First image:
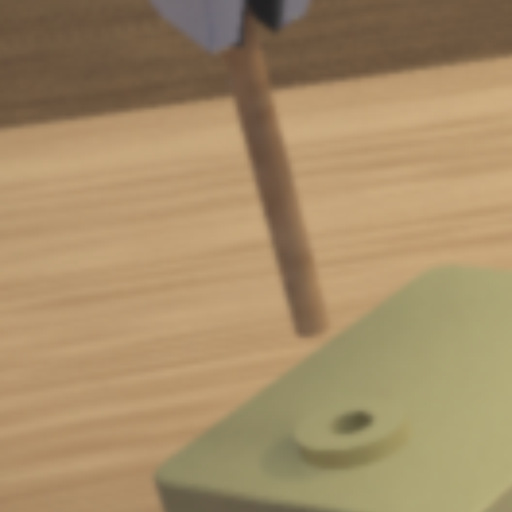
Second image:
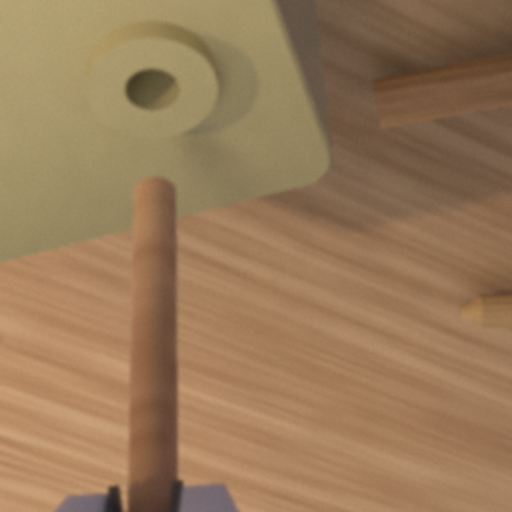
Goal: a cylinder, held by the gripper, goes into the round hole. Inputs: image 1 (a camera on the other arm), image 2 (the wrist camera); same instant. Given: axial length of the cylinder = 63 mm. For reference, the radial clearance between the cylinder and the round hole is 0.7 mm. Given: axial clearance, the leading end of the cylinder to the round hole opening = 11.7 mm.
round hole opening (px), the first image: [350, 423]
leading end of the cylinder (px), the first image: [313, 329]
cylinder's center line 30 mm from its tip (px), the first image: [248, 81]
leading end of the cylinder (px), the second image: [155, 191]
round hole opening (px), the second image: [152, 89]
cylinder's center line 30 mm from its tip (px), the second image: [153, 453]
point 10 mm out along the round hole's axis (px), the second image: [151, 160]
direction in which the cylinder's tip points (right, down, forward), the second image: [-0.02, -0.76, 0.65]
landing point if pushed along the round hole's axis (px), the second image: [155, 108]
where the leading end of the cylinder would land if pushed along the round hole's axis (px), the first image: [336, 418]
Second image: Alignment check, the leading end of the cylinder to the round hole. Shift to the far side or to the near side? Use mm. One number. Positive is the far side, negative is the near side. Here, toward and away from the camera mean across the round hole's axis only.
-2.5
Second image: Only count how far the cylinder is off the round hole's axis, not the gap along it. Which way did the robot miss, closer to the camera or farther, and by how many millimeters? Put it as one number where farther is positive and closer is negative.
+2.5 mm
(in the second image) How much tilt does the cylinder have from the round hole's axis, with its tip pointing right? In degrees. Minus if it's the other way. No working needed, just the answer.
0
